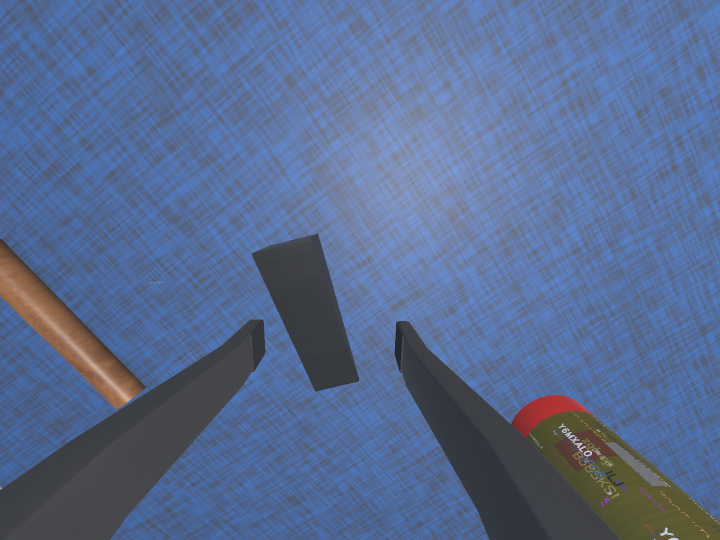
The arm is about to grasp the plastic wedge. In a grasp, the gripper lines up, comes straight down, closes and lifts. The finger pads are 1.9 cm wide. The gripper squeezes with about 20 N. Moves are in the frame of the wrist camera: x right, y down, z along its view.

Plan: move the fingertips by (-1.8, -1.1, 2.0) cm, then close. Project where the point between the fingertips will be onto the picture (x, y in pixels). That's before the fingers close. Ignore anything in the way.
(303, 310)

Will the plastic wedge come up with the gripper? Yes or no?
Yes
